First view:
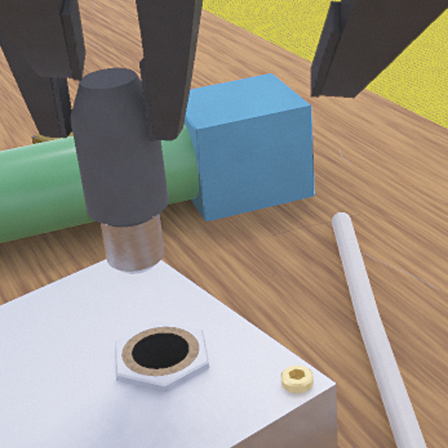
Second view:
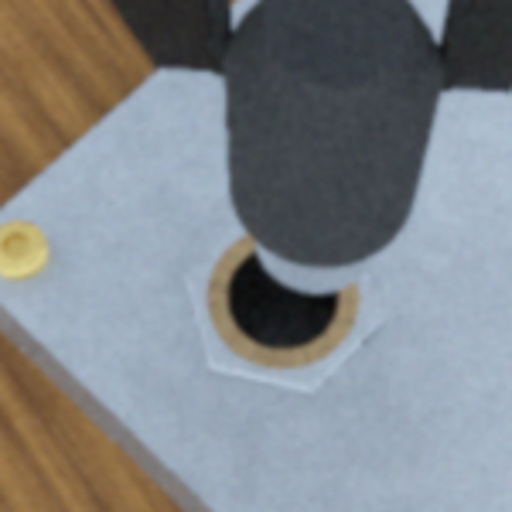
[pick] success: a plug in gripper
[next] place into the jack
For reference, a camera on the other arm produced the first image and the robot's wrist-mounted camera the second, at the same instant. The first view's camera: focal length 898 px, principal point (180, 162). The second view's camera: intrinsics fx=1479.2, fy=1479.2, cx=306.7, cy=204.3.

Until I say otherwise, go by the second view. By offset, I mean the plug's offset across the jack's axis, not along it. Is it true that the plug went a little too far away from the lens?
No
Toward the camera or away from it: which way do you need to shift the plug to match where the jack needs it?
Away
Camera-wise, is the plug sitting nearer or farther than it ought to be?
nearer
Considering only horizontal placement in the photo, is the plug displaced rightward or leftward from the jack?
It's displaced rightward.
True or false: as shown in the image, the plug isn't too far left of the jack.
True
